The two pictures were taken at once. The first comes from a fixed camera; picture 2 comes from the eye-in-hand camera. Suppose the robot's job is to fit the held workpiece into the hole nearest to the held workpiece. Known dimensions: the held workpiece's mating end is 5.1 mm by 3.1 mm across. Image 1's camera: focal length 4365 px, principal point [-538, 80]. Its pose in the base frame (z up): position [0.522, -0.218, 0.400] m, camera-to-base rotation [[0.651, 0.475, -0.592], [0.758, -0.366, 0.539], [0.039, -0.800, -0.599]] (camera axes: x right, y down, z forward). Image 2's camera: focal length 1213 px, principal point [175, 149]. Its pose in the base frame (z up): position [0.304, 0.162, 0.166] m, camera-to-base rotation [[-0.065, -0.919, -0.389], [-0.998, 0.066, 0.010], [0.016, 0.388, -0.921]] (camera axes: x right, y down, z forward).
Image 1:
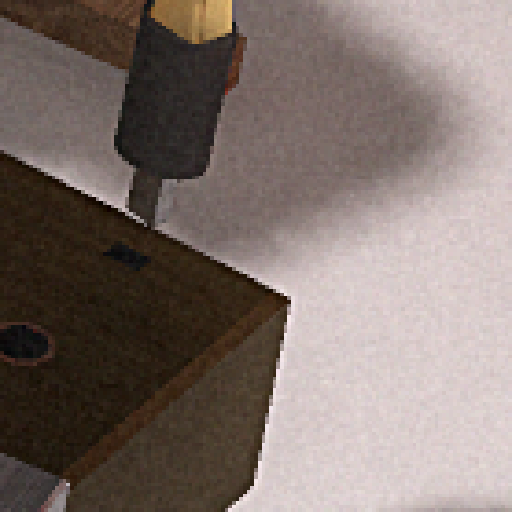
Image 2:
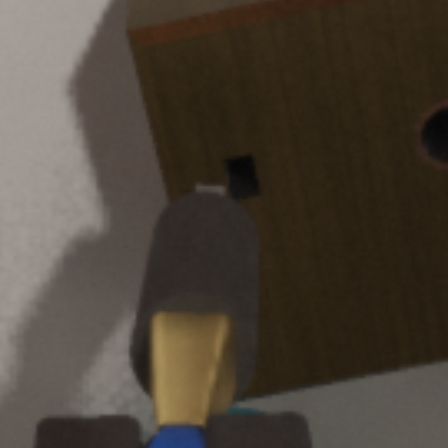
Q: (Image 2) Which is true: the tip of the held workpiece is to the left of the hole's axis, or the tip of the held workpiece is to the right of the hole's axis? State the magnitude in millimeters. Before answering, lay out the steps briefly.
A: Tip at [210, 204], hole at [242, 177]
Gap along the axis ≈ 4.5 mm
Pushed straight in, it lands at [208, 187]
Its miss has a component of 34.9 px to the left
Scale that way ≈ 8.48 px/mm
Offset = 34.9 / 8.48 = 4.1 mm
Final answer: 4.1 mm left
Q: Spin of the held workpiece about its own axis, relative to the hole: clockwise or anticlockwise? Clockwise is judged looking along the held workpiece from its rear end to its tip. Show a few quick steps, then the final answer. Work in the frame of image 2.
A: Across its tip, its midline runs from [196, 203] to [223, 204]
Matched to the hole, that would run from [196, 206] to [223, 201]
So it's rolled about 12° clockwise
Final answer: clockwise
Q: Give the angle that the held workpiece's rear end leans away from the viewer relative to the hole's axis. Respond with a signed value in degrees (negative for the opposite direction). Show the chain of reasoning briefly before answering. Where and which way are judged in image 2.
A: If it were straight, the held workpiece would be seen about 26° from end-on
It's seen about 27° from end-on
Its rear end leans 27 - 26 = 1° away from the viewer, so its tip points toward the viewer
Final answer: 1
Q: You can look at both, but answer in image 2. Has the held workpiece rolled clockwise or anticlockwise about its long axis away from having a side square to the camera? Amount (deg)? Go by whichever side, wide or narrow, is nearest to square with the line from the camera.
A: 5 deg anticlockwise
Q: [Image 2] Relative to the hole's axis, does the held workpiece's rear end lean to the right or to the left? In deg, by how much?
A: 5 deg left
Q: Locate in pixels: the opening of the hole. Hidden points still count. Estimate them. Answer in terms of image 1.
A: [127, 256]
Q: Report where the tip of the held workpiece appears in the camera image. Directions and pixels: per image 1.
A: [147, 215]
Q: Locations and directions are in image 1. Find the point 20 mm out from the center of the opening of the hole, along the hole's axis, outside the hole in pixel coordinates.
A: [147, 139]
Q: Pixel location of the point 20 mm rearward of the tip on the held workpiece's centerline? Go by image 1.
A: [174, 90]
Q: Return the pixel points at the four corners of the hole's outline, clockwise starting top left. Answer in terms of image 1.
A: [103, 253], [117, 241], [152, 259], [137, 271]
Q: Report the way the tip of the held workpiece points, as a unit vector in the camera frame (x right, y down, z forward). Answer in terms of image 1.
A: [-0.10, 0.84, 0.53]
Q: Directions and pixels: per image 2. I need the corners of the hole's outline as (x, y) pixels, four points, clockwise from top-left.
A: [222, 159], [252, 153], [261, 195], [232, 201]
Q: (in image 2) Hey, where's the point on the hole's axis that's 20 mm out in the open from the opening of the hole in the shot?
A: [255, 257]
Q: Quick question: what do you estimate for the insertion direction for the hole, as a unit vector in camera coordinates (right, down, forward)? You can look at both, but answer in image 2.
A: [-0.02, -0.39, 0.92]
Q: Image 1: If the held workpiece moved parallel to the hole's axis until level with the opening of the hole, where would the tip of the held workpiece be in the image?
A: [142, 241]
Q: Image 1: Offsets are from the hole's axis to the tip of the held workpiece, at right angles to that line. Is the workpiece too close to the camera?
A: No.
